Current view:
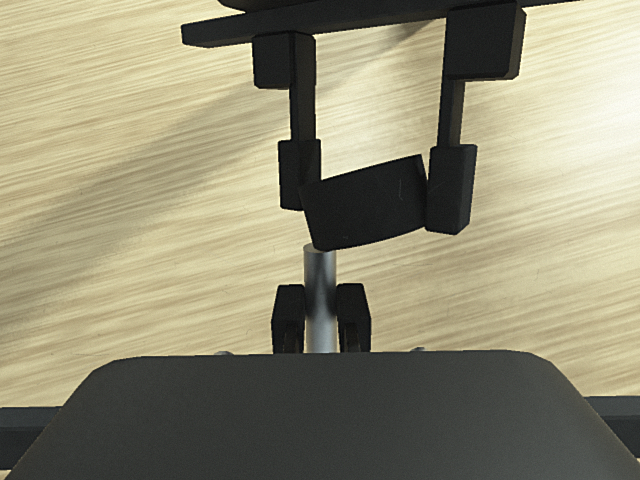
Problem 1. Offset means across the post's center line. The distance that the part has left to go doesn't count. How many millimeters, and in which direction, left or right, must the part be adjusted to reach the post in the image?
15.7 mm, left
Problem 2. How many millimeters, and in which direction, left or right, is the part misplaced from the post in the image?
15.7 mm, right
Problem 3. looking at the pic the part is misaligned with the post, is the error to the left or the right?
to the right
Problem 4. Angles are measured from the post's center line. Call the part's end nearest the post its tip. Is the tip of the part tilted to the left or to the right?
The tip is tilted to the right.
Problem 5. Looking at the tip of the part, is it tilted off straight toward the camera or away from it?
Toward
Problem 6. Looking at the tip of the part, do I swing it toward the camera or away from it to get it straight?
Away
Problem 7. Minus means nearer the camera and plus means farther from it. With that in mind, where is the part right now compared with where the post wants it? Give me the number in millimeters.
-4.2 mm
